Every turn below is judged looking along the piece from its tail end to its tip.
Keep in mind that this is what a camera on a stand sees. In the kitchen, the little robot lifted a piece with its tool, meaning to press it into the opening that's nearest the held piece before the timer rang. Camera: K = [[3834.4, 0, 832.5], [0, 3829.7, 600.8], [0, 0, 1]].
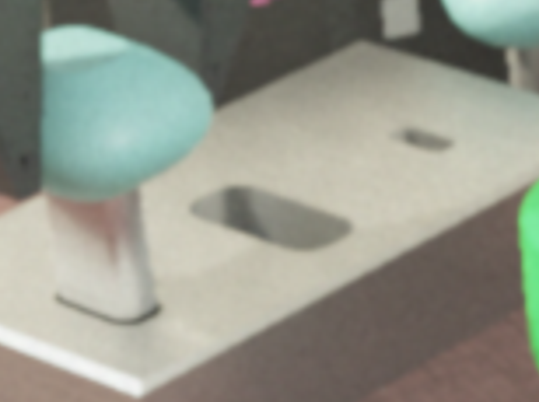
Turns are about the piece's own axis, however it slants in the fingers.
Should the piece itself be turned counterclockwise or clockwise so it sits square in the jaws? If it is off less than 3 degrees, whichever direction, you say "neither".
neither
